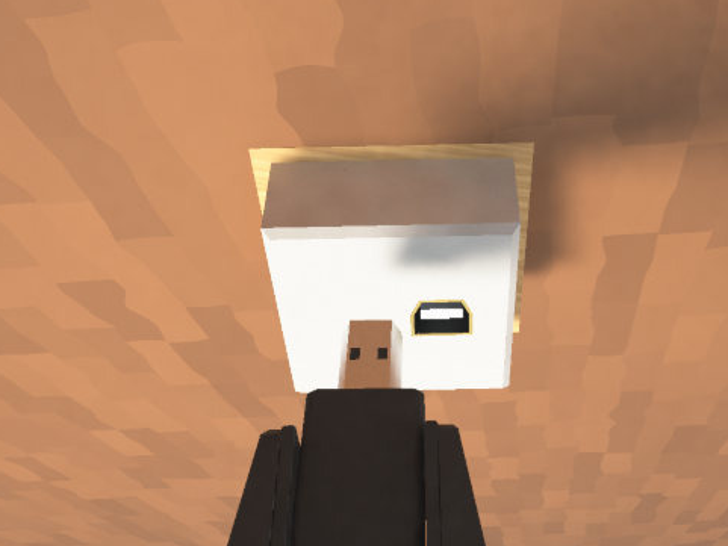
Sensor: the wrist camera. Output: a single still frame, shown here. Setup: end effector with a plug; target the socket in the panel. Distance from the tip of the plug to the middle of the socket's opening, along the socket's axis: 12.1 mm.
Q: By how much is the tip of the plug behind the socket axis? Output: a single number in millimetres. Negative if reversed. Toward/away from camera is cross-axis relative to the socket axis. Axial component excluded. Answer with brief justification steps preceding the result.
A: Tip at (372, 335), socket at (441, 317)
Gap along the axis ≈ 12.1 mm
Pushed straight in, it lands at (375, 266)
Its miss has a component of 51.2 px toward the viewer
Scale that way ≈ 4.26 px/mm
Offset = 51.2 / 4.26 = 12.0 mm
Answer: -12.0
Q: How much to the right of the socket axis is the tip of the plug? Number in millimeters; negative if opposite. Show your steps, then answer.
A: Tip at (372, 335), socket at (441, 317)
Gap along the axis ≈ 12.1 mm
Pushed straight in, it lands at (375, 266)
Its miss has a component of 66.5 px to the left
Scale that way ≈ 6.73 px/mm
Offset = 66.5 / 6.73 = 9.9 mm
Answer: -9.9
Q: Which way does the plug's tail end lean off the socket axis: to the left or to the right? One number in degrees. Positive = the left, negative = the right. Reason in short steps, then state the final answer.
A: Tip at (372, 335)
20 mm back along its center line: (364, 469)
If it were straight, that would be at (367, 470)
The difference has a component of 3.1 px to the left
At about 8.36 px/mm, that's 3.1 / 8.36 = 0.4 mm
Its tail end leans asin(0.4 / 20) = 1° that way, so its tip points to the right
Answer: +1
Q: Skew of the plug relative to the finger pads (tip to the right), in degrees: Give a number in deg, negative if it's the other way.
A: +2
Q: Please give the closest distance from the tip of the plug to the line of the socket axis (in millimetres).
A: 15.6
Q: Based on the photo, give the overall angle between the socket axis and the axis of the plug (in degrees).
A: 1
